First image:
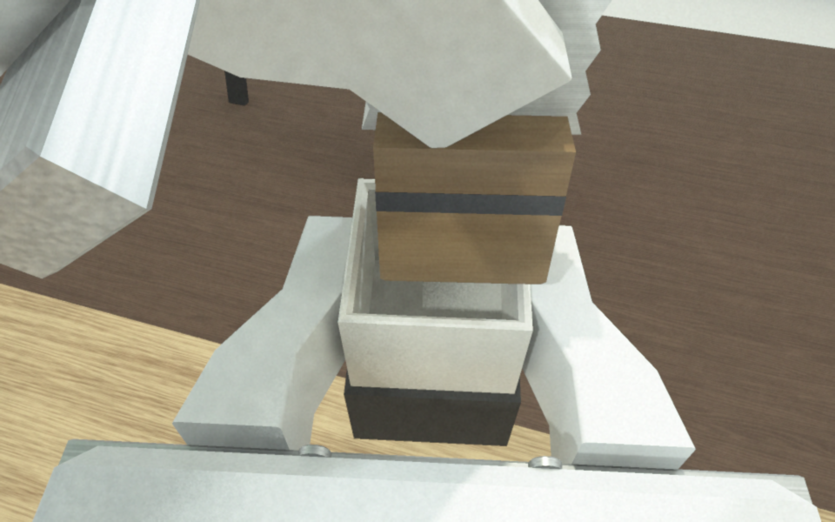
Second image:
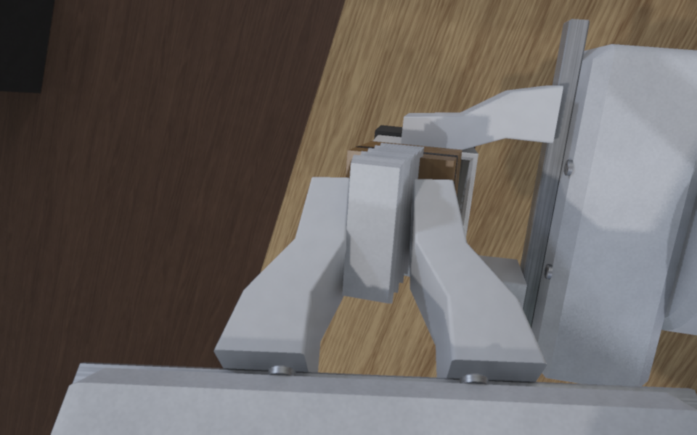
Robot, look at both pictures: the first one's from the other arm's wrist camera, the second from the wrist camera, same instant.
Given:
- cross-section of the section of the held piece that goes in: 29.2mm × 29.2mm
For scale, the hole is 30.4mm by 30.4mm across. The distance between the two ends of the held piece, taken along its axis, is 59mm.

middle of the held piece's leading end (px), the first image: (461, 228)
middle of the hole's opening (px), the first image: (438, 247)
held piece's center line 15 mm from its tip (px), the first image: (465, 167)
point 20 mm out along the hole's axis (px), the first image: (441, 176)
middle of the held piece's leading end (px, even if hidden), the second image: (412, 189)
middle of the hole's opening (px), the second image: (417, 200)
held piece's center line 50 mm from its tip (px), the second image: (378, 225)
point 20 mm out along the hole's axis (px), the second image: (416, 214)
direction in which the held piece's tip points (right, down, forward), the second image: [0.28, -0.22, 0.93]
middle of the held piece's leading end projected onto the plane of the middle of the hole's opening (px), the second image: (412, 187)
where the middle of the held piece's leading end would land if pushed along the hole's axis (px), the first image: (460, 239)

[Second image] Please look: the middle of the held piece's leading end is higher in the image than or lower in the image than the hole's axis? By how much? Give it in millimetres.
higher, 4.5 mm

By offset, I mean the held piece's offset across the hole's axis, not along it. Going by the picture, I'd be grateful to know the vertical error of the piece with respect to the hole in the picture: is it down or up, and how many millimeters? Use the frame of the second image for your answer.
Up, 4.5 mm

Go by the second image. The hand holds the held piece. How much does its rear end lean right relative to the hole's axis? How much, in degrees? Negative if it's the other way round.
-7.9

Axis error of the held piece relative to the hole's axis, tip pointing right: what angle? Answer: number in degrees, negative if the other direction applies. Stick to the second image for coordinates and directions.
7.9

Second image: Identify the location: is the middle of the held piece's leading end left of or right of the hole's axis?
left

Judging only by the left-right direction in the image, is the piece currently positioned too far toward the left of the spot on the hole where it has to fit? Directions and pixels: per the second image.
Yes

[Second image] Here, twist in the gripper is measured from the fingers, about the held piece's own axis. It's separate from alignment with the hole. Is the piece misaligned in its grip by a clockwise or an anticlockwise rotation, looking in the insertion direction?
Clockwise

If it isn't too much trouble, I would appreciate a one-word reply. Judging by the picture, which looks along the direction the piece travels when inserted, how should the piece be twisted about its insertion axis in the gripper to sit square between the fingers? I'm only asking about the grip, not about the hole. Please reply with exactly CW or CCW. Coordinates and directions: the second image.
CCW

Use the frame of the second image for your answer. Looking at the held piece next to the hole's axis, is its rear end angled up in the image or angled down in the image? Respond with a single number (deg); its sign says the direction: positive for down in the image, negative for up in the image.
-0.7

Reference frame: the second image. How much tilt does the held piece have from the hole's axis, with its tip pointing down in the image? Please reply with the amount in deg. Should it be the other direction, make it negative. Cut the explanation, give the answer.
0.7
